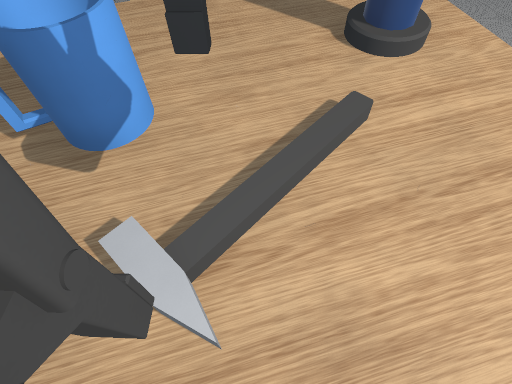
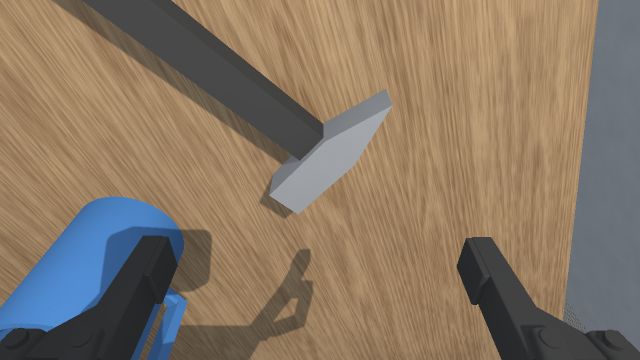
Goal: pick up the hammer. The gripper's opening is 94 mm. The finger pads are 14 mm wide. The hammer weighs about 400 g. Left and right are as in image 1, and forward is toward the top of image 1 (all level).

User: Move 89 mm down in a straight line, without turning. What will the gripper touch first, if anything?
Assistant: Nothing
